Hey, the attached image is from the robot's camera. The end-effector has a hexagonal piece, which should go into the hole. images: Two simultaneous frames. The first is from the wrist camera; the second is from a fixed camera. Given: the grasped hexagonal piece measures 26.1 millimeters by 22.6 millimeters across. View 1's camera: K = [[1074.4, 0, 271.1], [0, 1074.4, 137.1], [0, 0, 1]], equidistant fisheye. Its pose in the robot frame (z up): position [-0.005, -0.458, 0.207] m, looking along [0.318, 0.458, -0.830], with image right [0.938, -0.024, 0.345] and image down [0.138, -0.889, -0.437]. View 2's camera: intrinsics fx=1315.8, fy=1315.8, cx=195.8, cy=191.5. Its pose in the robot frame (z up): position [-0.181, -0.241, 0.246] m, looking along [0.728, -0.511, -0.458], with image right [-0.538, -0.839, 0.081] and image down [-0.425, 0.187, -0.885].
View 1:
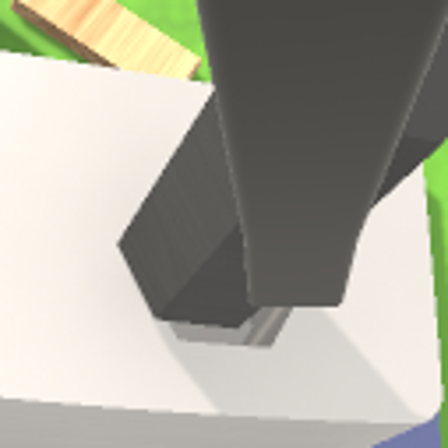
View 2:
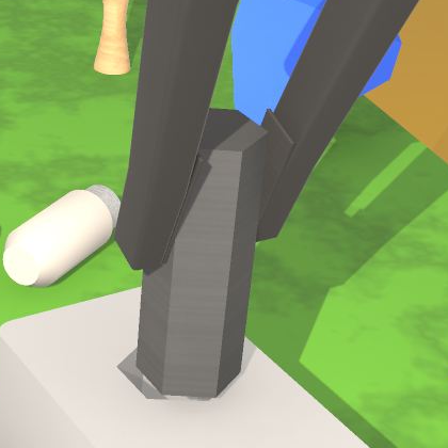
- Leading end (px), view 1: [198, 255]
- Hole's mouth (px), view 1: [224, 266]
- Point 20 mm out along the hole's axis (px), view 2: [182, 301]
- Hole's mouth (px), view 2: [176, 368]
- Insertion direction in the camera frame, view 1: [-0.35, 0.44, 0.83]
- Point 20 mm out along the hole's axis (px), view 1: [267, 219]
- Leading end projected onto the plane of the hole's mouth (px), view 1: [192, 262]
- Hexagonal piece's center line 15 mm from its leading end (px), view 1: [228, 219]
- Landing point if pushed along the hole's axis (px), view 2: [187, 380]
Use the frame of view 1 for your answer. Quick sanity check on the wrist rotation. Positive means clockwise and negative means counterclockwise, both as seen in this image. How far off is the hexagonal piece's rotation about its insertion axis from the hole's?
2°
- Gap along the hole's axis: 3 mm
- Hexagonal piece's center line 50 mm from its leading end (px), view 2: [205, 191]
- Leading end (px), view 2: [188, 369]
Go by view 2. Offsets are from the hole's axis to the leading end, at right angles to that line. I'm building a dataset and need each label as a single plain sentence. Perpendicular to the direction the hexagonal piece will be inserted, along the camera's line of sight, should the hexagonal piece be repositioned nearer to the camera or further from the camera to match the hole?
It should be repositioned further from the camera.
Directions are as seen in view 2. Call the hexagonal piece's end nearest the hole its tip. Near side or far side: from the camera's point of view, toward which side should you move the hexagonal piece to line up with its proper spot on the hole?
Far side
